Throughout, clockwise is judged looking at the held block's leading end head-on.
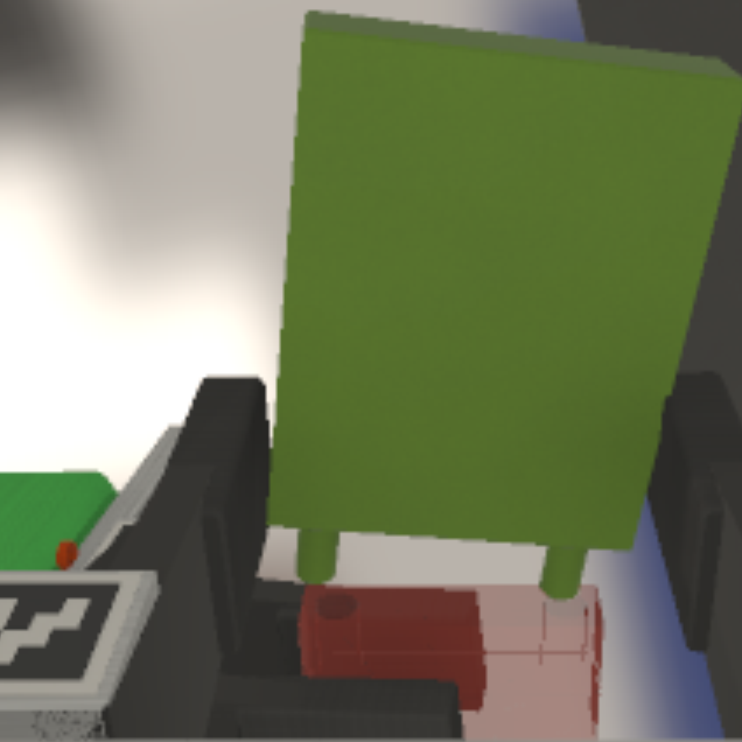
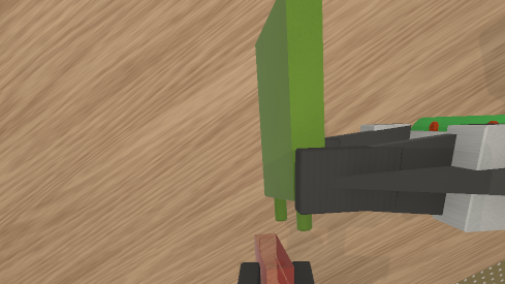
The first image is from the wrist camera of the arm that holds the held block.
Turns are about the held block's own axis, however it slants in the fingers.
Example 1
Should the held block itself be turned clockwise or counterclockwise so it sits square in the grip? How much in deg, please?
counterclockwise, 5°
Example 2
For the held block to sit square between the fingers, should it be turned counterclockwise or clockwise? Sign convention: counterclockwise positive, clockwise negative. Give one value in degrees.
5
